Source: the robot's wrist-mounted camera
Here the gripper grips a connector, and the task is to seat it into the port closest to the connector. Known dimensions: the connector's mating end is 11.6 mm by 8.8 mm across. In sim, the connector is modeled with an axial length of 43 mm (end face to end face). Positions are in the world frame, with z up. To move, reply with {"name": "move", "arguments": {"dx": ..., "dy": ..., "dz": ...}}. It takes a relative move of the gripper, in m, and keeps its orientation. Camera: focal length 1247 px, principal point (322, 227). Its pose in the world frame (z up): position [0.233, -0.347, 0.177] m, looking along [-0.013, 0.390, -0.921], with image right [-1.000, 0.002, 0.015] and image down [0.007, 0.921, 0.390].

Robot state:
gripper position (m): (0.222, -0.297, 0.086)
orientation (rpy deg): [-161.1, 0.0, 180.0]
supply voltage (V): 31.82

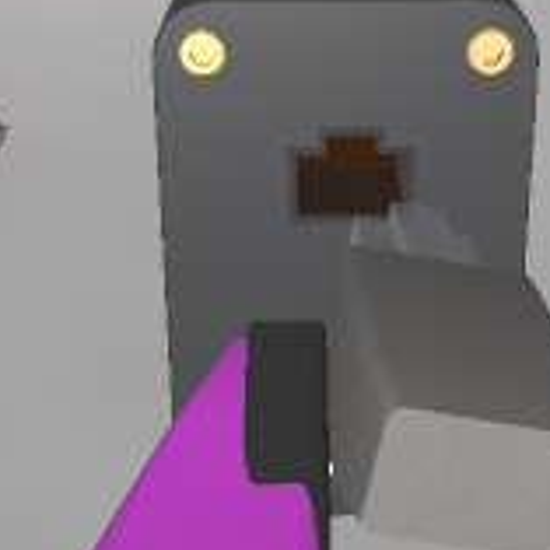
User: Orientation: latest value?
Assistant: [-161.1, 0.0, 180.0]
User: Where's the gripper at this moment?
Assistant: (0.222, -0.297, 0.086)
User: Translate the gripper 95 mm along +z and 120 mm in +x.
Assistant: {"name": "move", "arguments": {"dx": 0.120, "dy": 0.000, "dz": 0.095}}
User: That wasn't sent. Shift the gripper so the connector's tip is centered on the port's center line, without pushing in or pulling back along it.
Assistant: {"name": "move", "arguments": {"dx": 0.005, "dy": -0.002, "dz": 0.000}}
